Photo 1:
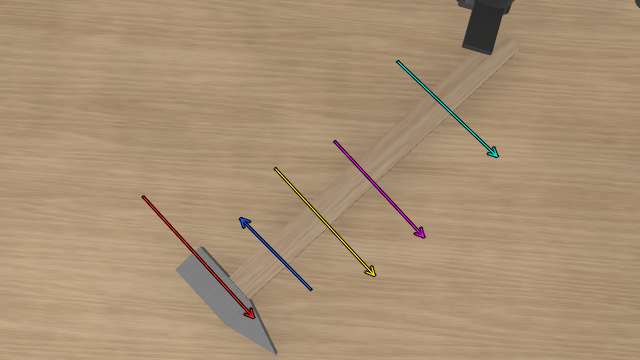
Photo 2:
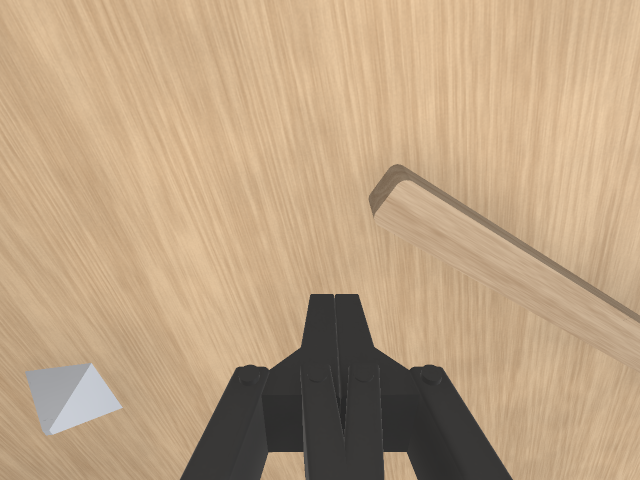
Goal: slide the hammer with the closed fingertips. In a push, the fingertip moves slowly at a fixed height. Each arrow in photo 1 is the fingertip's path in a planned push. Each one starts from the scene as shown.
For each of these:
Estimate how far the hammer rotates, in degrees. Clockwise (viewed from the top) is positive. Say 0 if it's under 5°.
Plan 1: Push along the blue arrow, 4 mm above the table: -54
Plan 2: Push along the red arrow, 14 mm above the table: -36
